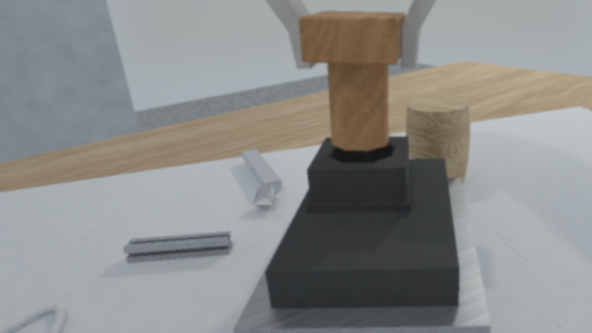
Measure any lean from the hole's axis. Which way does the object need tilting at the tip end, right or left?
Right
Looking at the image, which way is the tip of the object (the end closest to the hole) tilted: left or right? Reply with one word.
left
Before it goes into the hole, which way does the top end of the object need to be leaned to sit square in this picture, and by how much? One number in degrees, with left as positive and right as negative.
2°
